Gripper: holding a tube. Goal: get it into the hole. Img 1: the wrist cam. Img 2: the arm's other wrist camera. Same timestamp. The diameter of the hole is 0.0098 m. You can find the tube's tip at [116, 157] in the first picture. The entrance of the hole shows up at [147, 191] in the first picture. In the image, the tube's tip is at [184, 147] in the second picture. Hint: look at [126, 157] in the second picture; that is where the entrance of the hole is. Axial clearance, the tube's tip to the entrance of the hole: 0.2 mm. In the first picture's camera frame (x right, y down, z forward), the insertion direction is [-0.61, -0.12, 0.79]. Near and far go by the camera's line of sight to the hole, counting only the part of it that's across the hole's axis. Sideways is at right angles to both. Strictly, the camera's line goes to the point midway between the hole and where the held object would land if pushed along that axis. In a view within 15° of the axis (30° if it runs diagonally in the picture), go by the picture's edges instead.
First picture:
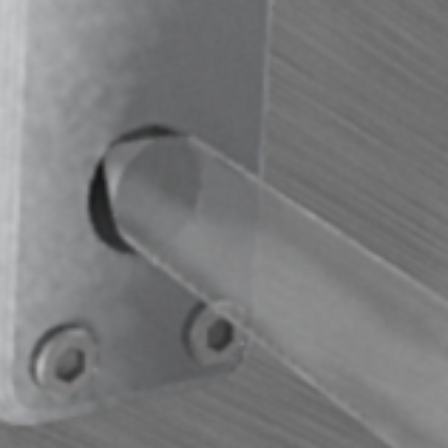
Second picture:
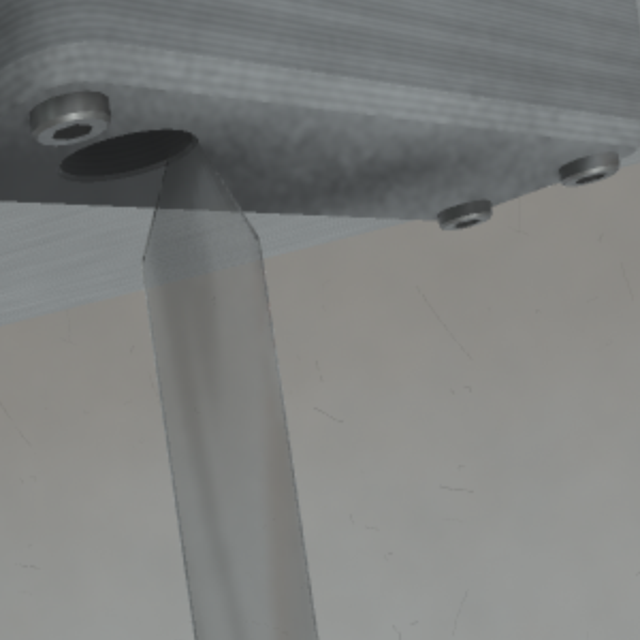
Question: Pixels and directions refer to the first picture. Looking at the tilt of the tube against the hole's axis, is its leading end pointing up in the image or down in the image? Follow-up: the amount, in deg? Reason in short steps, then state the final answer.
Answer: Leading end at [116, 157]
30 mm back along its center line: [340, 316]
If it were straight, that would be at [361, 276]
The difference has a component of 45.4 px down in the image
At about 16.44 px/mm, that's 45.4 / 16.44 = 2.8 mm
Its rear end leans asin(2.8 / 30) = 5° that way, so its leading end points up in the image
Answer: 5 deg up
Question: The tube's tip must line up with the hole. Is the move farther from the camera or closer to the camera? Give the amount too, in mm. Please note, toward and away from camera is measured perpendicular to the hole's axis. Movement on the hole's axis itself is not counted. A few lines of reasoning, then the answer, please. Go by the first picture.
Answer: The first picture: leading end at [116, 157], hole at [147, 191]
The second picture: leading end at [184, 147], hole at [126, 157]
Let g be the gap along the axis, d the offset away from the first picture's camera, and s the offset downward in the first picture
s ≈ -1.2 mm
In the first picture it looks -3.2 mm out along the axis: 0.58 g + 0.81 d + 0.01 s = -3.2
In the second picture it looks 0.3 mm out along the axis: 0.96 g + 0.07 d - 0.27 s = 0.3
Solving: g = 0.3 mm, d = -4.1 mm
Answer: 4.1 mm farther
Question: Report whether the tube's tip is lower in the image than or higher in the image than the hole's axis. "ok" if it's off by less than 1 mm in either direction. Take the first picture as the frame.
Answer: Higher
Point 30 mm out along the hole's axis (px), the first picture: [393, 314]
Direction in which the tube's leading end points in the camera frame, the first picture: [-0.56, -0.20, 0.80]
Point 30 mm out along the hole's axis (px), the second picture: [194, 561]
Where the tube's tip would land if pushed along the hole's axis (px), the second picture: [184, 144]
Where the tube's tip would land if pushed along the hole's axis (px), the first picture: [114, 156]
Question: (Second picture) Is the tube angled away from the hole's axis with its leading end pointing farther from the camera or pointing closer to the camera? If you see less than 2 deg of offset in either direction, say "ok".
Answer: Farther
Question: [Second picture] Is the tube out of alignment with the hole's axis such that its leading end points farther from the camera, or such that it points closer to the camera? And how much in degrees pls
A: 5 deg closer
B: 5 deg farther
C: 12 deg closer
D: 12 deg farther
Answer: B
